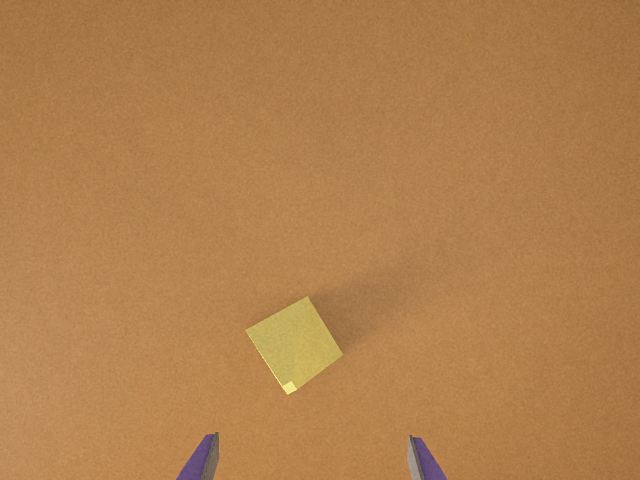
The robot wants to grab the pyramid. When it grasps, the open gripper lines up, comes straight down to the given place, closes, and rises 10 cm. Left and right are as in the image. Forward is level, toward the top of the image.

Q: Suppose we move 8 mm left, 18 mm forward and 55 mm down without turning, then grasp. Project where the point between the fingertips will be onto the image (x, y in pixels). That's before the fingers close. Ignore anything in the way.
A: (296, 329)

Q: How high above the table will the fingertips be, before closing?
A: 29 mm

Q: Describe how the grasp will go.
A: The fingers miss it, and close on air.
